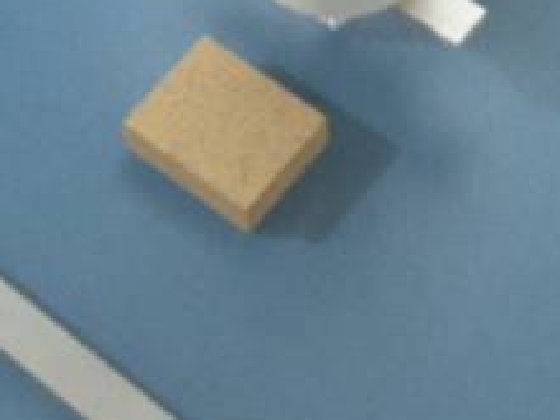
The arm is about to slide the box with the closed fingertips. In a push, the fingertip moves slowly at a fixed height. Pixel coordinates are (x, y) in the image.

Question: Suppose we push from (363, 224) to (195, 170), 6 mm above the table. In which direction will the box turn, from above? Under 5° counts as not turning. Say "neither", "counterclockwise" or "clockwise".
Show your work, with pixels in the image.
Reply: In the image, it goes mostly left.
The center of mass is at (226, 132). Projected to the push's height, it's at (226, 138).
The push's line passes below the center of mass.
Pushing left, below the center of mass, turns it clockwise.
Answer: clockwise
